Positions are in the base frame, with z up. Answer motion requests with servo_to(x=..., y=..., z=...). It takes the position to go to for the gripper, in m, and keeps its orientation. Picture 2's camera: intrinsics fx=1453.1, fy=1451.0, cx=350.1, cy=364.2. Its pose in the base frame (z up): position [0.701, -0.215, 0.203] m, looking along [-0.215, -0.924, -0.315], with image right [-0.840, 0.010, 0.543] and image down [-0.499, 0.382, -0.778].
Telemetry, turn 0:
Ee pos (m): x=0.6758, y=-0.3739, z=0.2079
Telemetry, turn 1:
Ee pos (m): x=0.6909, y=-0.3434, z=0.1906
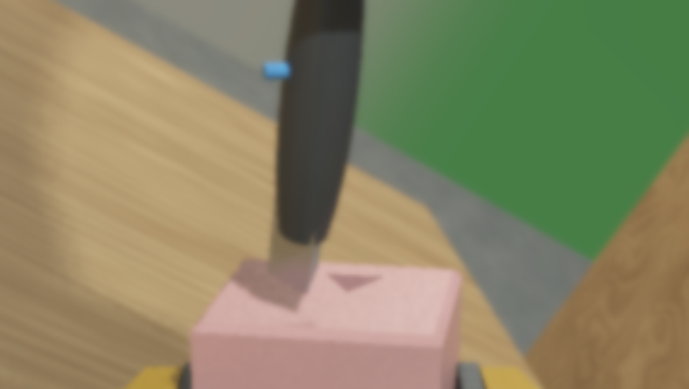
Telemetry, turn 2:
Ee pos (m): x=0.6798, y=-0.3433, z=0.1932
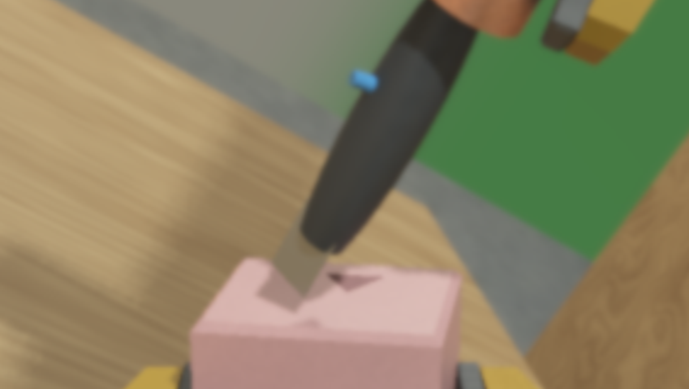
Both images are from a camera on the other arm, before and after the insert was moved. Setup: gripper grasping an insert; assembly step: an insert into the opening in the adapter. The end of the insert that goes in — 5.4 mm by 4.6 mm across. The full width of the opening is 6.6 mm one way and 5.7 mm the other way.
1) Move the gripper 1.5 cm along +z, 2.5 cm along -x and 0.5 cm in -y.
servo_to(x=0.6548, y=-0.3483, z=0.2082)
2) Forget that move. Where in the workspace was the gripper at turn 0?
x=0.6758, y=-0.3739, z=0.2079
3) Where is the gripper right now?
x=0.6798, y=-0.3433, z=0.1932
